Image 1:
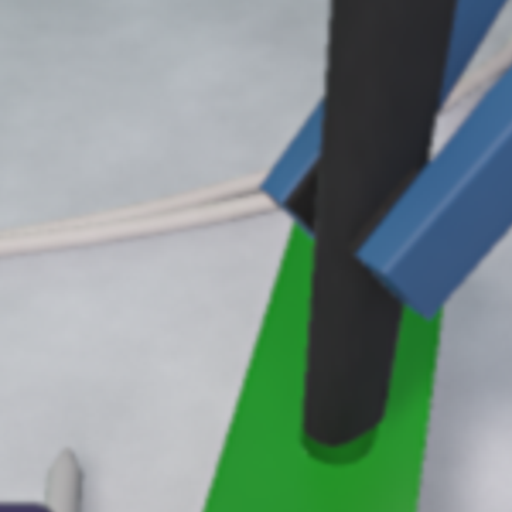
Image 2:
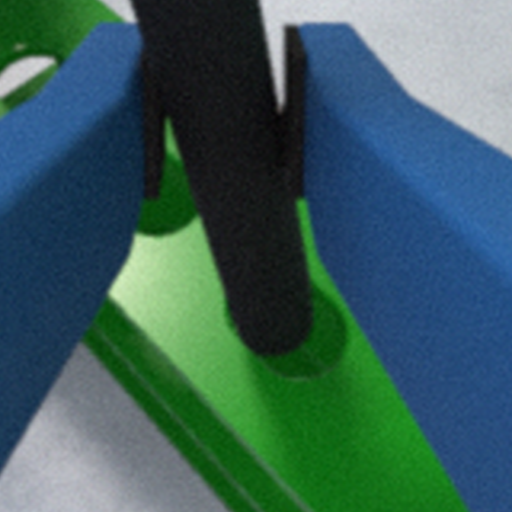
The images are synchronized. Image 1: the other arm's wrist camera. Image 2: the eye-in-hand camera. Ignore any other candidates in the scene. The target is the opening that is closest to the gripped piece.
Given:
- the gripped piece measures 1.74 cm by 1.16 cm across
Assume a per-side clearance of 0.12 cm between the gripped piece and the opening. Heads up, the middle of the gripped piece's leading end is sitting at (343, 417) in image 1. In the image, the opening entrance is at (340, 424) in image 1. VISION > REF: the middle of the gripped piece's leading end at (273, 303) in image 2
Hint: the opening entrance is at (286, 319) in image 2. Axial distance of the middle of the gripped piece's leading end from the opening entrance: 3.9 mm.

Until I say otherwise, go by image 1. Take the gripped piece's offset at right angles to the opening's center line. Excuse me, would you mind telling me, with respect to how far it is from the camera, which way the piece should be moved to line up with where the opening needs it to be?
Farther from the camera

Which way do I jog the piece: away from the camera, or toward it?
away

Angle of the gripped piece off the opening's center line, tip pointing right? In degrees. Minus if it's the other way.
-3

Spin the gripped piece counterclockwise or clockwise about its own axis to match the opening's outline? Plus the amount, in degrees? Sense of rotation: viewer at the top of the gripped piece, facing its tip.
42° counterclockwise

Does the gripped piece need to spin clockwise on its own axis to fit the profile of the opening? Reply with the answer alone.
No

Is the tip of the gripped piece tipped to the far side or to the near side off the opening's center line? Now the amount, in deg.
3° to the far side

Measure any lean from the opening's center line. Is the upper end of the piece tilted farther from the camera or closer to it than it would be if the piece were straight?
closer

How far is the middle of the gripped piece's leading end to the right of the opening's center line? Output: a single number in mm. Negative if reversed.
0.7

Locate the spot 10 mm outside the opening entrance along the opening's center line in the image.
(341, 388)

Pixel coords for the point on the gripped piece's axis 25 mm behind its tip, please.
(354, 326)

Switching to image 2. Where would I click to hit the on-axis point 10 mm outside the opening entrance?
(284, 287)

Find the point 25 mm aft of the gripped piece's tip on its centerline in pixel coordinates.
(251, 214)

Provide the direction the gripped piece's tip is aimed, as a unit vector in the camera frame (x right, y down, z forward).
[0.15, 0.64, 0.75]

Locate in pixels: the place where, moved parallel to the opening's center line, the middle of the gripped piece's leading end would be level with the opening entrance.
(274, 315)

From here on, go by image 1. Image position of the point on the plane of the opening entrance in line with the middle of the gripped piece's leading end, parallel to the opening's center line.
(343, 430)

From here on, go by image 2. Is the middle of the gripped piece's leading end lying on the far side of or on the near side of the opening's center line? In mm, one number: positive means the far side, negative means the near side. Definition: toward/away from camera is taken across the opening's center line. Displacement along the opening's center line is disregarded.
0.6

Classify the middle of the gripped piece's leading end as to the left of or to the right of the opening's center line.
Left

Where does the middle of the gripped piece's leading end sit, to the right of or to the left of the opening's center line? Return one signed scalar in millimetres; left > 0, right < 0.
1.7
